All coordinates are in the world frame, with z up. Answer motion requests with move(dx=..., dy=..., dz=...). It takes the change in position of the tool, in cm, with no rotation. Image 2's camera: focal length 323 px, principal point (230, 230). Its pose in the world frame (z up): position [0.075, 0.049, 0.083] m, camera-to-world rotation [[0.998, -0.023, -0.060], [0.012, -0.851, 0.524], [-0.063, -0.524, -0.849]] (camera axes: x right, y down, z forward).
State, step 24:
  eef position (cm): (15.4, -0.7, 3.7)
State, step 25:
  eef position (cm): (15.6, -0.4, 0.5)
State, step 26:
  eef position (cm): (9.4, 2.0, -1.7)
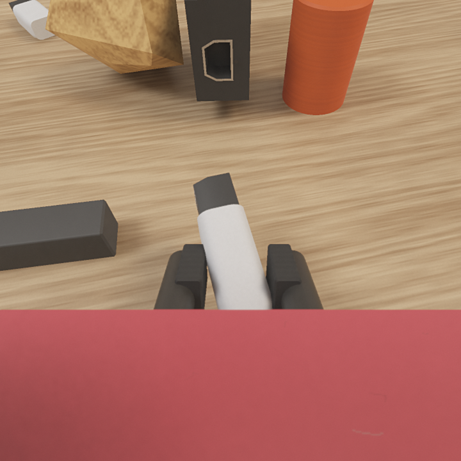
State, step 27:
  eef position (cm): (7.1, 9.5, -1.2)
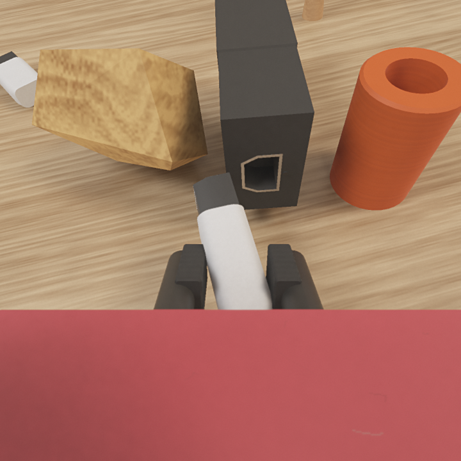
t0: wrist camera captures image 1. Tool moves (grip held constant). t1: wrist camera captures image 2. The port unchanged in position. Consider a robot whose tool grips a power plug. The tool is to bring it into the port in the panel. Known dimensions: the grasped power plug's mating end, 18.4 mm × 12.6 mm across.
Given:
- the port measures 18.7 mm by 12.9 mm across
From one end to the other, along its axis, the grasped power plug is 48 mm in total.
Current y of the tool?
9.5

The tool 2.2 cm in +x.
move(dx=2.2, dy=0.0, dz=0.0)
